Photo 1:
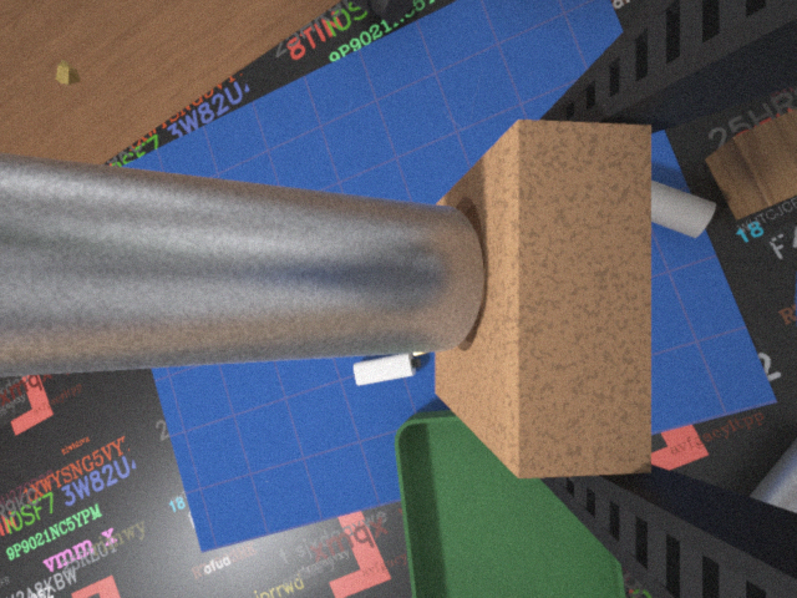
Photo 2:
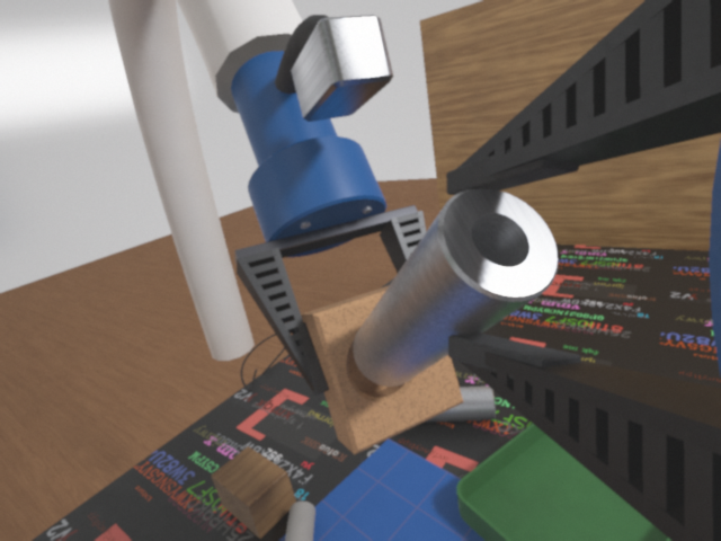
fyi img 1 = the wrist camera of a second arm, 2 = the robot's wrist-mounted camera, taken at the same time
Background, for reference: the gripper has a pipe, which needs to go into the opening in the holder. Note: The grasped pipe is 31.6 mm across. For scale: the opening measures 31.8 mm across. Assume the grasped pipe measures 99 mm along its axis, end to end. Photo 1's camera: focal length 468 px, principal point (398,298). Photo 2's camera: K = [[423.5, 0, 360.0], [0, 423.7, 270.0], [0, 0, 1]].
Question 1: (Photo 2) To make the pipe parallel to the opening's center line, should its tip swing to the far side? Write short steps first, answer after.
Tip at (387,350)
50 mm back along its center line: (427,311)
If it were straight, that would be at (449,363)
The difference has a component of 26.0 px to the near side
At about 2.6 px/mm, that's 26.0 / 2.6 = 10.0 mm
Its tail end leans asin(10.0 / 50) = 12° that way, so its tip points to the far side
Final answer: no
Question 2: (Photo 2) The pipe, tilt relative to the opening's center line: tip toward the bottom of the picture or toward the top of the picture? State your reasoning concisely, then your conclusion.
Tip at (387,350)
50 mm back along its center line: (427,311)
If it were straight, that would be at (449,363)
The difference has a component of 45.8 px toward the top of the picture
At about 2.97 px/mm, that's 45.8 / 2.97 = 15.4 mm
Its tail end leans asin(15.4 / 50) = 18° that way, so its tip points toward the bottom of the picture
Final answer: down
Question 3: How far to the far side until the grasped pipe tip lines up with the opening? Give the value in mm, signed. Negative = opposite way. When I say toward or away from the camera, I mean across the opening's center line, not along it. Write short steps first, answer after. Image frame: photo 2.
Photo 2: tip at (387,350), opening at (382,362)
Photo 1: tip at (438,279), opening at (461,274)
Let g be the gap along the axis, d the offset away from photo 2's camera, and s the offset downward in photo 2
s ≈ -5.8 mm
In photo 2 it looks 0.8 mm out along the axis: 0.41 g + 0.91 d + 0.03 s = 0.8
In photo 1 it looks 5.2 mm out along the axis: 0.97 g + 0.12 d + 0.22 s = 5.2
Solving: g = 6.9 mm, d = -2.1 mm
Final answer: 2.1
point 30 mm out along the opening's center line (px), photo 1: (332,273)
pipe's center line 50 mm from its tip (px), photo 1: (187,271)
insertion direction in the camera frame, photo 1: [0.99, 0.00, 0.12]
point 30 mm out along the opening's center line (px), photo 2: (413,371)
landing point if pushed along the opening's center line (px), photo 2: (381,349)
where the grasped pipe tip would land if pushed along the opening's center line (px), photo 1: (468,279)
